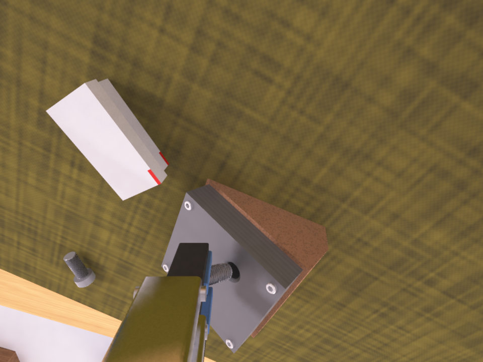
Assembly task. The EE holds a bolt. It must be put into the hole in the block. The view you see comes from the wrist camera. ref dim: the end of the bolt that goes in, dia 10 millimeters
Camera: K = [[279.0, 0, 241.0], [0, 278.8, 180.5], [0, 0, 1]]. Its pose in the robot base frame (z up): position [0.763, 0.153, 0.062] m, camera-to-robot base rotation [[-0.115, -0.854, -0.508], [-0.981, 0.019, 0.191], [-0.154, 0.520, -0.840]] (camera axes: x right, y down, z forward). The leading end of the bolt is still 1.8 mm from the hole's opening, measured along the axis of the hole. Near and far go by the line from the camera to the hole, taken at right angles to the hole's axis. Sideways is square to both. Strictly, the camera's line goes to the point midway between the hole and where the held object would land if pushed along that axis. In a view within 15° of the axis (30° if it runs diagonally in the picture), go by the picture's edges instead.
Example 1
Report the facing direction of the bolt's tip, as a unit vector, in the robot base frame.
[-0.59, -0.39, -0.71]

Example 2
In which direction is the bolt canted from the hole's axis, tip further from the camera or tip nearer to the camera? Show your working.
Tip at (225, 271)
10 mm back along its center line: (214, 274)
If it were straight, that would be at (213, 280)
The difference has a component of 3.1 px nearer to the camera
At about 1.11 px/mm, that's 3.1 / 1.11 = 2.8 mm
Its tail end leans asin(2.8 / 10) = 16° that way, so its tip points further from the camera
Answer: Further

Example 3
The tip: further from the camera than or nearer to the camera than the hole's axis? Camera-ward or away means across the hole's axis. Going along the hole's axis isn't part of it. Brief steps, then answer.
Tip at (225, 271), hole at (230, 271)
Gap along the axis ≈ 1.8 mm
Pushed straight in, it lands at (227, 269)
Its miss has a component of 1.5 px further from the camera
Scale that way ≈ 1.12 px/mm
Offset = 1.5 / 1.12 = 1.3 mm
Answer: Further

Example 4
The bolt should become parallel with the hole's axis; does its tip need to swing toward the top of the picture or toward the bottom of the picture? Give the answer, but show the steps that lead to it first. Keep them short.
Tip at (225, 271)
10 mm back along its center line: (214, 274)
If it were straight, that would be at (213, 280)
The difference has a component of 4.6 px toward the top of the picture
At about 1.92 px/mm, that's 4.6 / 1.92 = 2.4 mm
Its tail end leans asin(2.4 / 10) = 14° that way, so its tip points toward the bottom of the picture
Answer: Up

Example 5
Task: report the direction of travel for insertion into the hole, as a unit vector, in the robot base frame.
[-0.25, -0.46, -0.85]

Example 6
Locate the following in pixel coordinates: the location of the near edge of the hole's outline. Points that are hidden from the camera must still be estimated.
(235, 268)

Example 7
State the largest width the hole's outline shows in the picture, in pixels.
19 px

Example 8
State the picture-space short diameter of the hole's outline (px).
11 px

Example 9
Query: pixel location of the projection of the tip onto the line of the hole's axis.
(228, 273)

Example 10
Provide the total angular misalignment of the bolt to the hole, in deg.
22°
